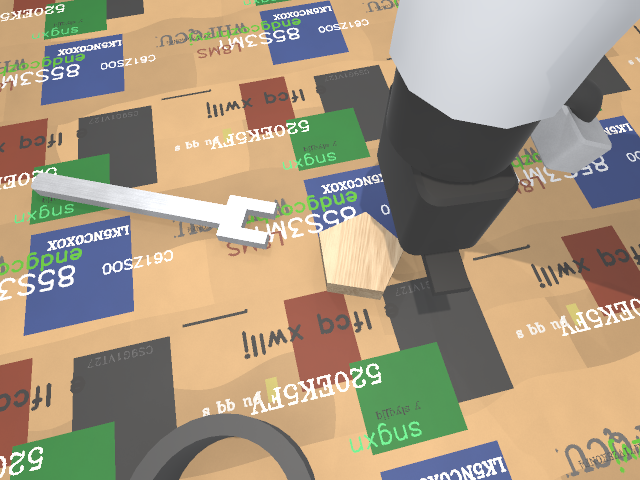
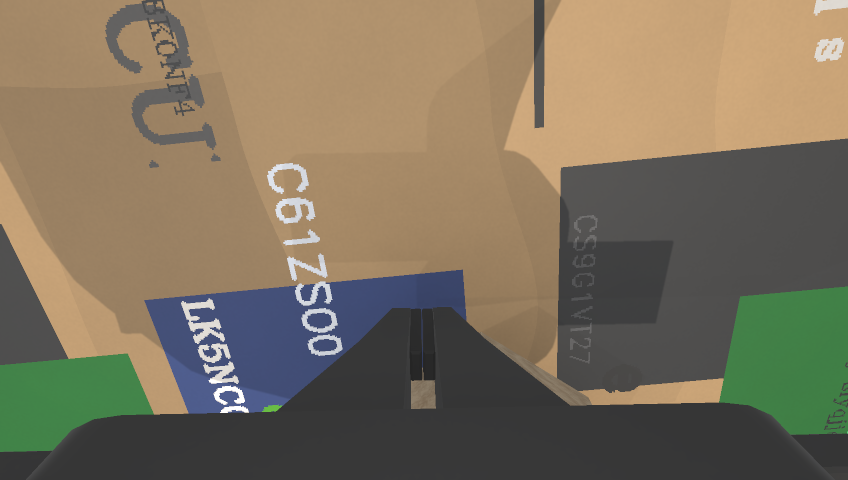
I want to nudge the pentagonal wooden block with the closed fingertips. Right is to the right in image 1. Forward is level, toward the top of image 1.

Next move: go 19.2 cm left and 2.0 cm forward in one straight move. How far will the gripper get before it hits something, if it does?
About 0.7 cm
